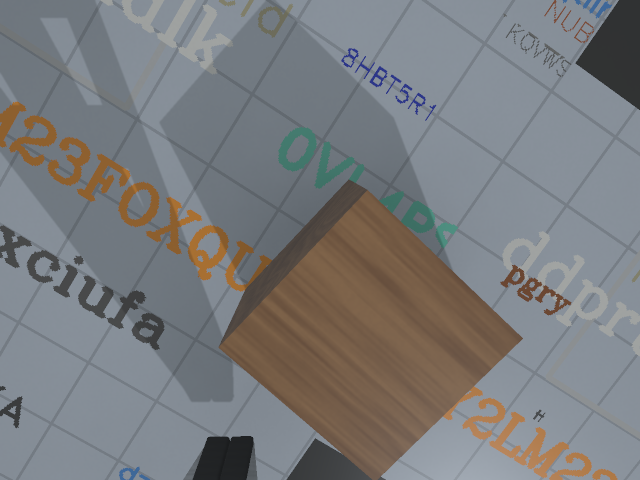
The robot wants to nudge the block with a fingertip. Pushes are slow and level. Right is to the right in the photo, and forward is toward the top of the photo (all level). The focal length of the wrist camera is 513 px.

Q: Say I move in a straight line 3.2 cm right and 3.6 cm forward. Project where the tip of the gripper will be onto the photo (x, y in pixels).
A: (375, 306)

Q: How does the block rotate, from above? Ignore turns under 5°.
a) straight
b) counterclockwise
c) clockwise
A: b
